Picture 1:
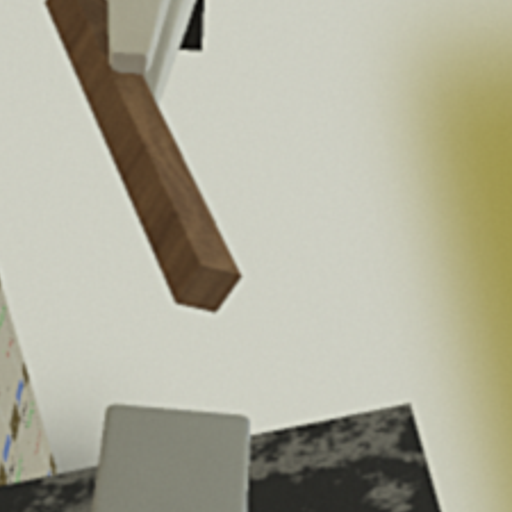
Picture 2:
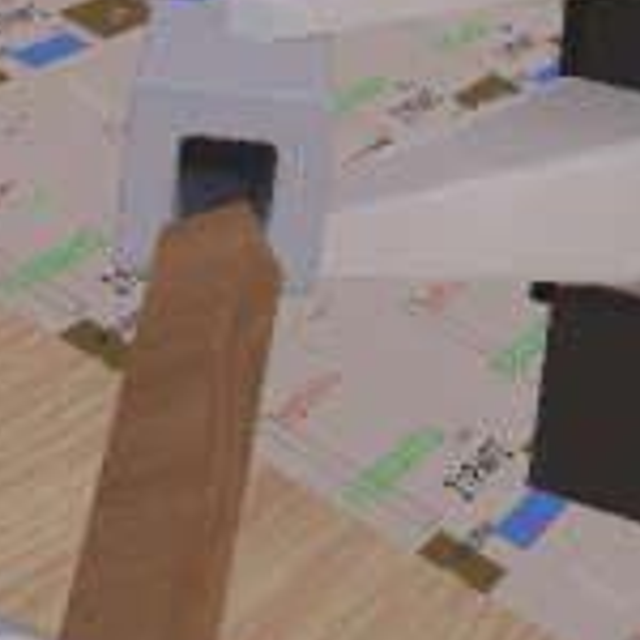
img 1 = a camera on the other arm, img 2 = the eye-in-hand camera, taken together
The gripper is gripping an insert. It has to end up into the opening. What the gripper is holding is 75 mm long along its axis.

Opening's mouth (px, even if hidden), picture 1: (175,450)
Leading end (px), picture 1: (208,289)
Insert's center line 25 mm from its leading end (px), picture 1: (155,175)
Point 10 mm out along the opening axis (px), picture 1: (180,386)
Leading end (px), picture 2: (222,251)
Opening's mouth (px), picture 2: (224,188)
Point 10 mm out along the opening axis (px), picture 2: (221,221)
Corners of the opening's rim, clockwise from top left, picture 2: (180,135), (278,146), (267,241), (170,230)
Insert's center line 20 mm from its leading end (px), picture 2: (183,431)
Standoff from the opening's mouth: 26.8 mm
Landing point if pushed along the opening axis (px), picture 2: (230,159)
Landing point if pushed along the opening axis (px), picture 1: (195,451)

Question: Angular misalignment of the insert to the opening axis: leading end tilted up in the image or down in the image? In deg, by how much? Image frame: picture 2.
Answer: 21° up

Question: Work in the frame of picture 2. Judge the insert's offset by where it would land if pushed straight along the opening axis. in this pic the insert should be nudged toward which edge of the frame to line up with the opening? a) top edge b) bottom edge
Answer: b

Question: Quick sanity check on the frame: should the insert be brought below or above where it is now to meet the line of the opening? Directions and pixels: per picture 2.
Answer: Below

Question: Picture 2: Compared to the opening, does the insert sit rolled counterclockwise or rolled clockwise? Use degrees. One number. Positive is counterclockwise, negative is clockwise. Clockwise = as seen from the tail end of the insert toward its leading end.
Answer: +29

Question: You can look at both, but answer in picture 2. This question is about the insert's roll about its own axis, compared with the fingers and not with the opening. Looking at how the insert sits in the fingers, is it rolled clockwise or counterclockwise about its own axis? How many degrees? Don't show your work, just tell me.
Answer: 31° counterclockwise

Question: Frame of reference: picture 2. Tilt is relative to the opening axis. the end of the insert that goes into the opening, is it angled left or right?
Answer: right
